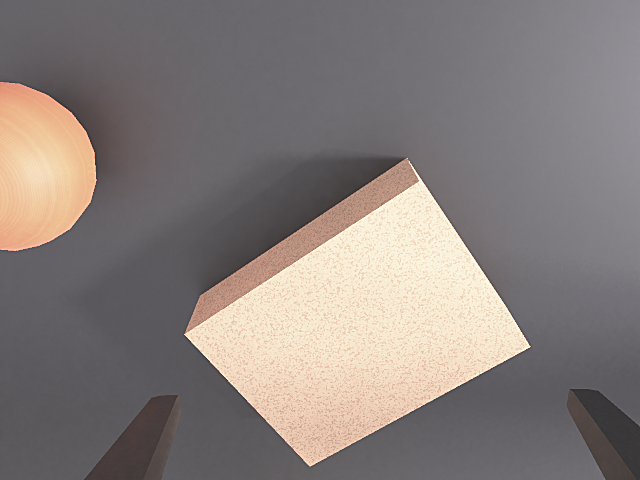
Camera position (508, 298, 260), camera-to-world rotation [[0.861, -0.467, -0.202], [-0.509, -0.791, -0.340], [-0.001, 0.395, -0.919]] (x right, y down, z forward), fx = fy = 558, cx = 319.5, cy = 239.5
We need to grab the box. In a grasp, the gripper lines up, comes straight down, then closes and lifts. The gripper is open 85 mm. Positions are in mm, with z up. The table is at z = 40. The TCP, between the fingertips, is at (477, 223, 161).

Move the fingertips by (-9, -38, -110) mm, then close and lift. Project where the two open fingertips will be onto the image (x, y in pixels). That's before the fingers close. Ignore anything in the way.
(276, 302) and (476, 299)

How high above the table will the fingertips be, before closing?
11 mm

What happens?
A finger hits the box on the way in.
